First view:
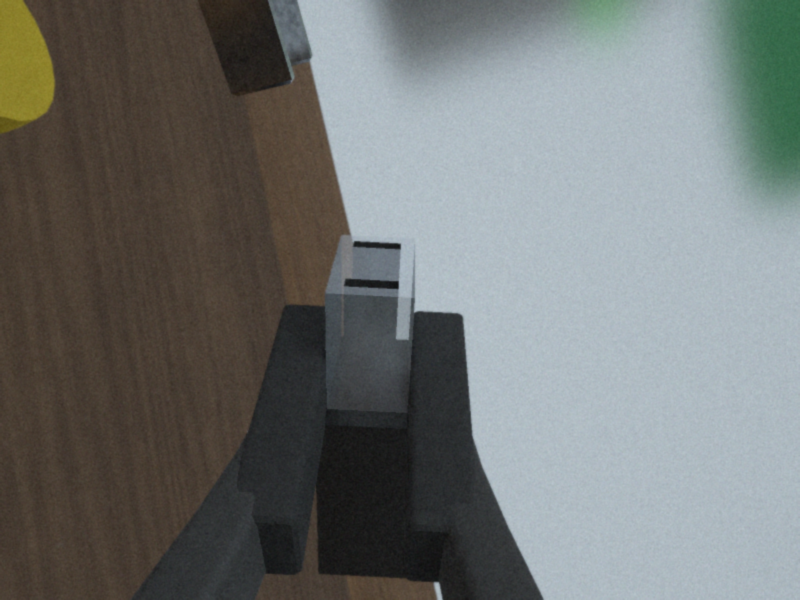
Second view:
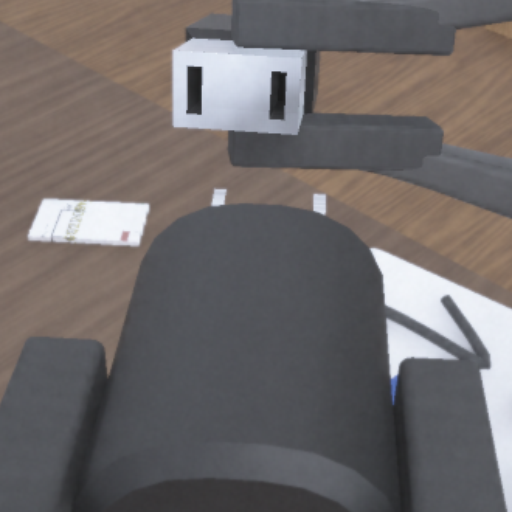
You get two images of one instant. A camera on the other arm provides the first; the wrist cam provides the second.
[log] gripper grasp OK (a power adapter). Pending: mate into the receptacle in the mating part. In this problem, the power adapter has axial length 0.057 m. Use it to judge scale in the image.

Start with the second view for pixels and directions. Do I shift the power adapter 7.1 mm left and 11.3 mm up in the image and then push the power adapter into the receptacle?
Not yet. Swing the power adapter's rear end 15.6 deg up in the image, pivoting on its tip. Then make that move, and guide it straight in.
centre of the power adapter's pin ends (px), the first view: (276, 76)
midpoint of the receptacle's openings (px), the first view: (374, 263)
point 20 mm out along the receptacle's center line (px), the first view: (379, 116)
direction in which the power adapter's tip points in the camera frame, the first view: [0.22, 0.84, 0.50]
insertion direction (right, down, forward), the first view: [-0.05, 0.88, 0.48]
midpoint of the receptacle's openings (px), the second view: (236, 93)
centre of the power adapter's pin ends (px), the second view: (269, 211)
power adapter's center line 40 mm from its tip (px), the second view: (248, 426)
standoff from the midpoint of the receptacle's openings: 25.2 mm
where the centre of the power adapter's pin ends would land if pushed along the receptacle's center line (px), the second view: (282, 167)
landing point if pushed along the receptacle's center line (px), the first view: (286, 283)
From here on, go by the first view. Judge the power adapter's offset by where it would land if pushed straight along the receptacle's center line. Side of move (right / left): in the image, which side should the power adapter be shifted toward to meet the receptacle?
Right
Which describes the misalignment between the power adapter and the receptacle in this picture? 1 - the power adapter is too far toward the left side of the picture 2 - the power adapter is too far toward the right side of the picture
1
